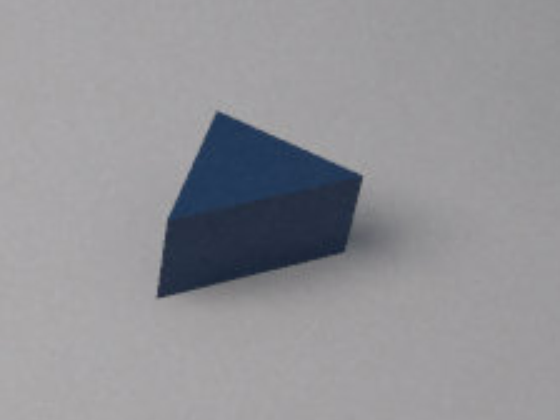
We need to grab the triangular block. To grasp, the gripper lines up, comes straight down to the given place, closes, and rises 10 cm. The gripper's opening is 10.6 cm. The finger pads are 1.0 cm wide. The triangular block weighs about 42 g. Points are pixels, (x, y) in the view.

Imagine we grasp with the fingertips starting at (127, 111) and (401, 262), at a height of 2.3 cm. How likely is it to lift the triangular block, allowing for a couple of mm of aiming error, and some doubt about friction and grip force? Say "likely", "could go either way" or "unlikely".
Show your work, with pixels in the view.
Way in: clear.
The fingers overlap it by 0.6 cm from their tips.
Width at the pads: 4.2 cm
Once gripped, the pads press on it about 25° from head-on.
Weight: about 42 g
Center of mass: (242, 205), 0.3 cm horizontally from the middle of where it's gripped
The pads can hold that.
Answer: likely
